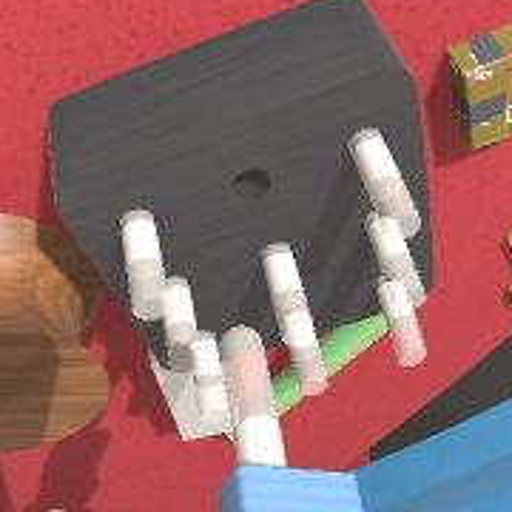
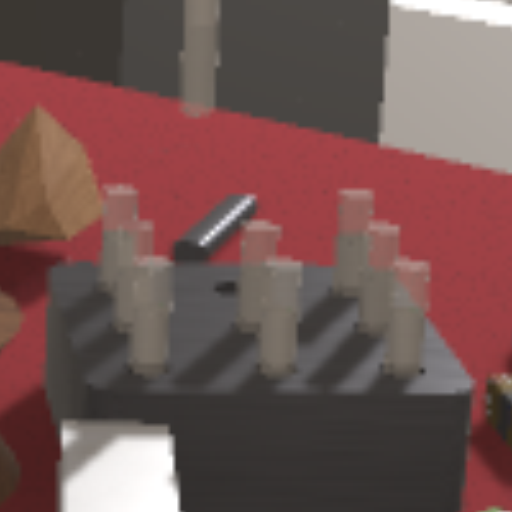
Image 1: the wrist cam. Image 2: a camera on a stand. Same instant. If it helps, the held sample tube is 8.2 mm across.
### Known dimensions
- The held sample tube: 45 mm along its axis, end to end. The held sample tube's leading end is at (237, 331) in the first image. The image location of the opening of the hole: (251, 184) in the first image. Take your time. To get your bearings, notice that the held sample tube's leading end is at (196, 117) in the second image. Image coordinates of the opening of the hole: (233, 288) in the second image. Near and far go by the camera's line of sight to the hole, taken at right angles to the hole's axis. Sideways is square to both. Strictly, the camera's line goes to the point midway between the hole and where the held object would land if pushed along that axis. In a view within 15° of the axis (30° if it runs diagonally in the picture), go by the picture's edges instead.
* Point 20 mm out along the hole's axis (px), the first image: (271, 252)
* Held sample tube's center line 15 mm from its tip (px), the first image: (250, 394)
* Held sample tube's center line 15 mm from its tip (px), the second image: (199, 55)
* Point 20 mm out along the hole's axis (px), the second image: (238, 210)
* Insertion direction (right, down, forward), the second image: [-0.04, 0.96, 0.28]
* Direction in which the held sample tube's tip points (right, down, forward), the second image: [-0.04, 0.99, 0.15]
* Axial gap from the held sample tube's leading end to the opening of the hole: 41 mm
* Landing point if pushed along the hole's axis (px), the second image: (187, 278)
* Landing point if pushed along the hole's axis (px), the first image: (201, 178)
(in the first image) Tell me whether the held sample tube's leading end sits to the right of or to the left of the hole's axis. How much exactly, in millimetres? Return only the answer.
Left, 11 mm
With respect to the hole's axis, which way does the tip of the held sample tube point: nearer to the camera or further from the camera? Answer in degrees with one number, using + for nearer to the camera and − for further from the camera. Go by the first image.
-7.3
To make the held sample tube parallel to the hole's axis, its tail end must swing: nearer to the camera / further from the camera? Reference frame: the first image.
Further
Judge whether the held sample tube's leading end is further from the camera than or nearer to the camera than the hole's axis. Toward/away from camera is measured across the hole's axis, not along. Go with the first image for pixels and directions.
Nearer
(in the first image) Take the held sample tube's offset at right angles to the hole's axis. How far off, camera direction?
7 mm too close to the camera.
